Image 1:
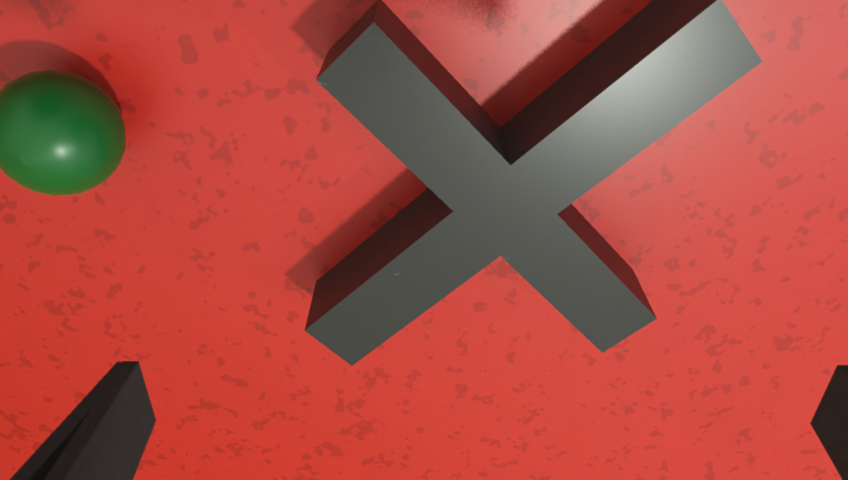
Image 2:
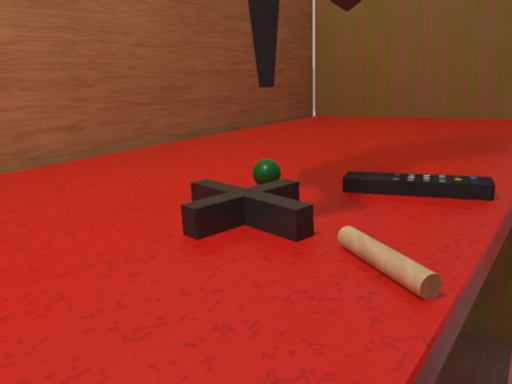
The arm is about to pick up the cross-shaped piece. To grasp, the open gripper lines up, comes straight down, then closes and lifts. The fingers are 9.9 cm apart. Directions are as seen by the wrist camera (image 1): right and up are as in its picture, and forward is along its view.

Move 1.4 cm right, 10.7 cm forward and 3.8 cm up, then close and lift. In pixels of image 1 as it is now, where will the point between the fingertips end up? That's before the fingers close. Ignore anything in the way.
[498, 191]

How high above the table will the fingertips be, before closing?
1.3 cm

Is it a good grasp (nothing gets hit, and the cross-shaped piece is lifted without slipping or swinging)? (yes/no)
yes
